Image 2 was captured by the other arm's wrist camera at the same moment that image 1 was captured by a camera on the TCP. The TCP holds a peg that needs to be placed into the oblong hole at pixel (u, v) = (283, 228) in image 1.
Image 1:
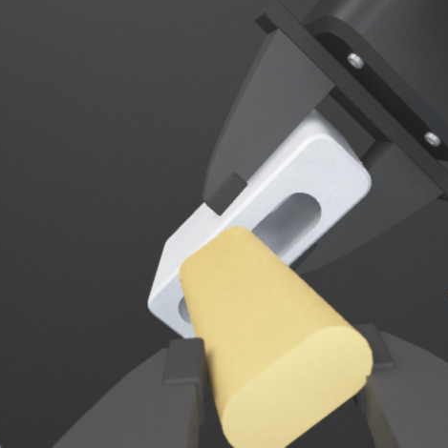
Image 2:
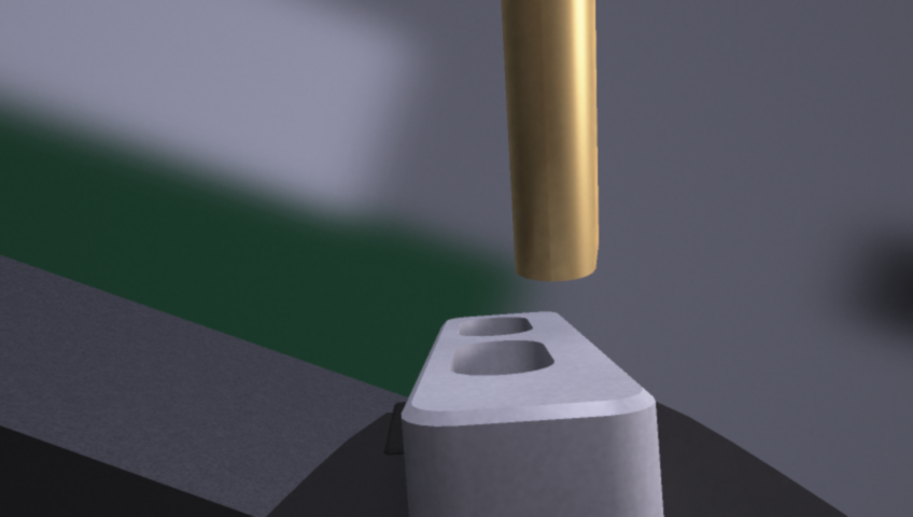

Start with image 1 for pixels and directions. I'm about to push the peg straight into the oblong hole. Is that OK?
No. Tilt the peg's tail end 11° to the left and 12° away from the viewer, pivoting on its tip. Twist it 13° anticlockwise, as seen from its tail end. Move the peg 19.9 mm to the right and 4.0 mm toward the viewer. Then push it straight in.

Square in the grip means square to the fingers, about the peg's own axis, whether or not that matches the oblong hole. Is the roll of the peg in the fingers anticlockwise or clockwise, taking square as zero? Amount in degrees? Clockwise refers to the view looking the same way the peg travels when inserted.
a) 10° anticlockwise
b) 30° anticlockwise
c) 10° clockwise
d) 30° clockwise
b
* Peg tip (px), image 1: [218, 260]
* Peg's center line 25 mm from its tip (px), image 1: [232, 284]
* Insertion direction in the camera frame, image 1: [0.03, -0.37, 0.93]
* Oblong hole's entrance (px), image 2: [499, 355]
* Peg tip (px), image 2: [558, 255]
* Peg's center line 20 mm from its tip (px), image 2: [554, 131]
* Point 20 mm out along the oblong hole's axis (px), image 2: [488, 210]
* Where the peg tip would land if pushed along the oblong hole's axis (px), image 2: [564, 332]
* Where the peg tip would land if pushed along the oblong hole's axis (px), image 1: [219, 242]
